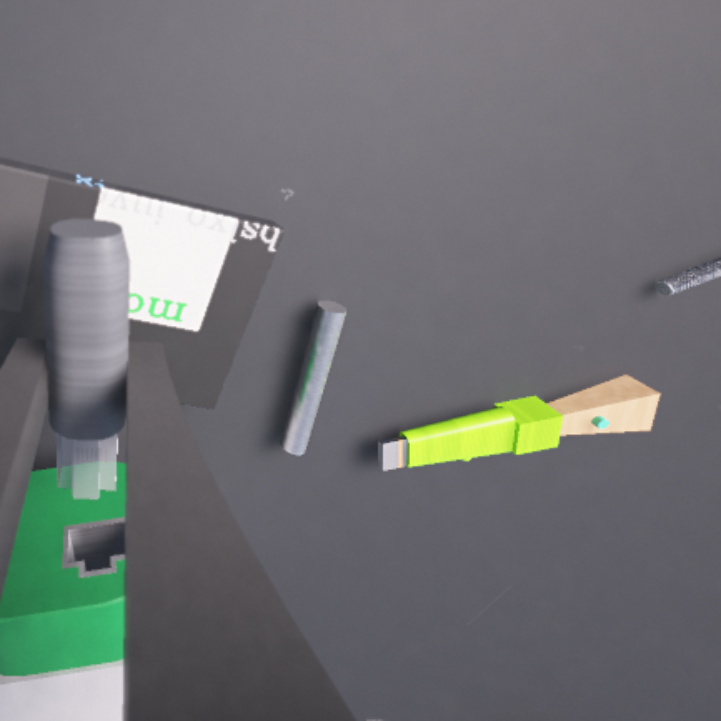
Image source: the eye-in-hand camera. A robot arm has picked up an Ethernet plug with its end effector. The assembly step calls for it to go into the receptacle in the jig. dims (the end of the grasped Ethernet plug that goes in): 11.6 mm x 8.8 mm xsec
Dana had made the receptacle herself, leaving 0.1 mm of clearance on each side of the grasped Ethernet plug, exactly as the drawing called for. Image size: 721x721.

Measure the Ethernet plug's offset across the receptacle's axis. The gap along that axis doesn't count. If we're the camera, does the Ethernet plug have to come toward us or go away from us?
toward us
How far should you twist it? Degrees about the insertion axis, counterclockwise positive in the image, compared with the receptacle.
+5
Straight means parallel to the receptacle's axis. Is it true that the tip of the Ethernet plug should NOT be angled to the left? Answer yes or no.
yes
